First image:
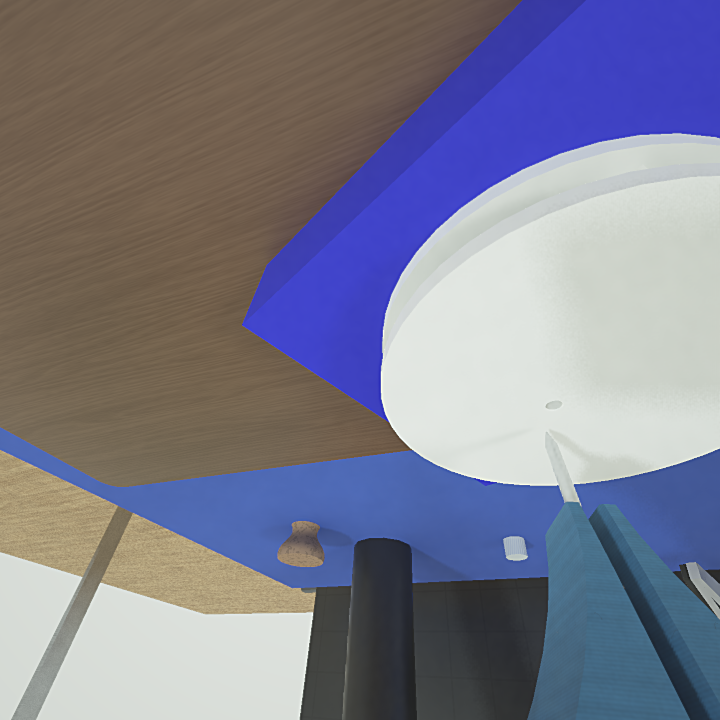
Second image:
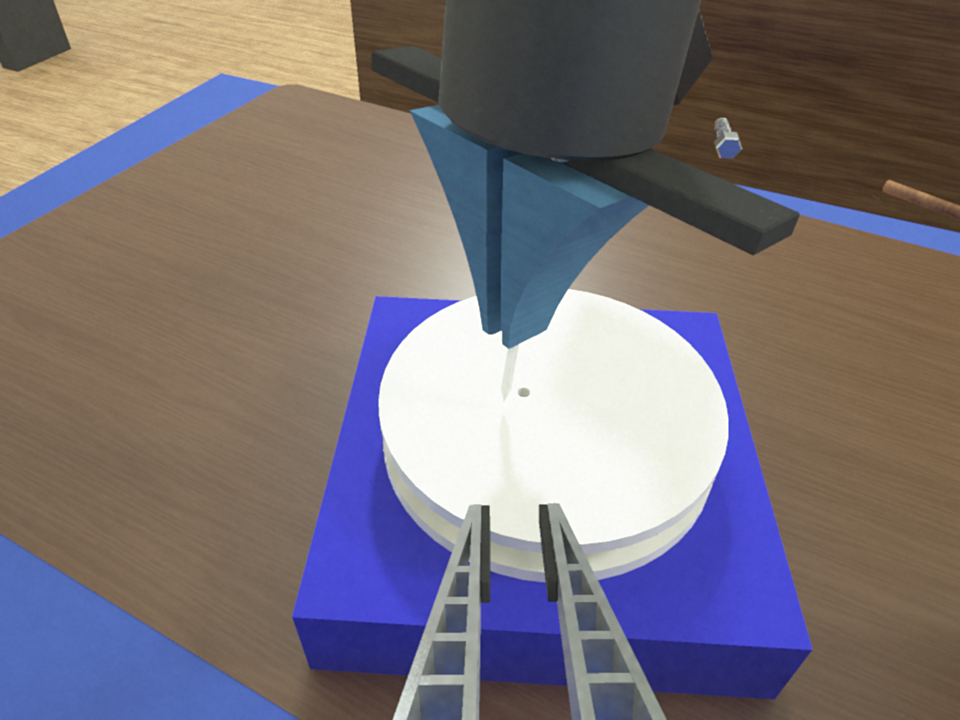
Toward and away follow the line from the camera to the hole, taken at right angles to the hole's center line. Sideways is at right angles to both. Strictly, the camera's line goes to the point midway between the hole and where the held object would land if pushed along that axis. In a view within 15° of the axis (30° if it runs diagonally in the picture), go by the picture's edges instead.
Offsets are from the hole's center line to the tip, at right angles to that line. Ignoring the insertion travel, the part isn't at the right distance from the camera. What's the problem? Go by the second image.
It's too close to the camera.
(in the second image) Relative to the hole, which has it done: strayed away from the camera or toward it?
toward
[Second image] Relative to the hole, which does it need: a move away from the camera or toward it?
away
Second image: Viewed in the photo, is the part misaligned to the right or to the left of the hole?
Left
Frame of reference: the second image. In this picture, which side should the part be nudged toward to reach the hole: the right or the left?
It should be nudged toward the right.
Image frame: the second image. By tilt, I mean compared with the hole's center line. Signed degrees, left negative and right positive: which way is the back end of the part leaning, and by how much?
+5°
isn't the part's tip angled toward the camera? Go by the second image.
yes
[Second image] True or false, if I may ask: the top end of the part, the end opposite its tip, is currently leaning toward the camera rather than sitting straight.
False
